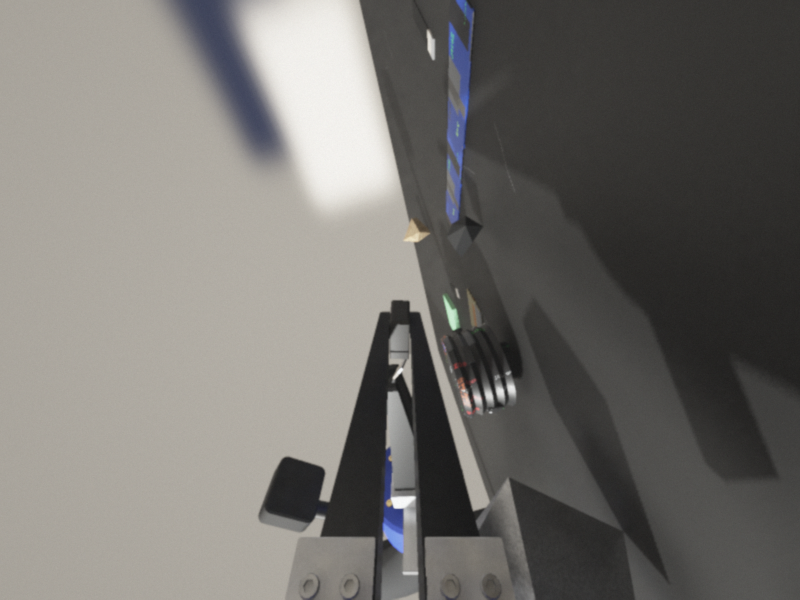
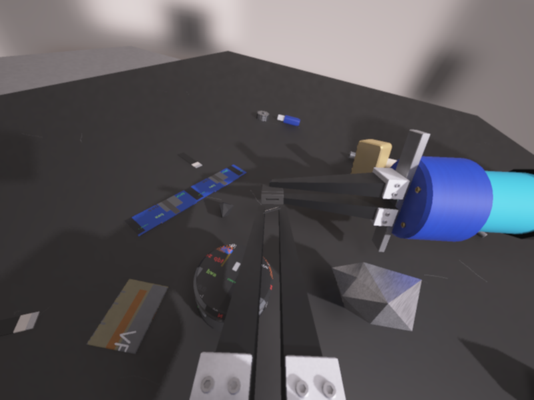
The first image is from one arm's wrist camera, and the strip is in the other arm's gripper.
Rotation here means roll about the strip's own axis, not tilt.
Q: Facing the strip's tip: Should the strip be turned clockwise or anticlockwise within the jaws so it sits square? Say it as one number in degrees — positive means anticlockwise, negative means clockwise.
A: 18
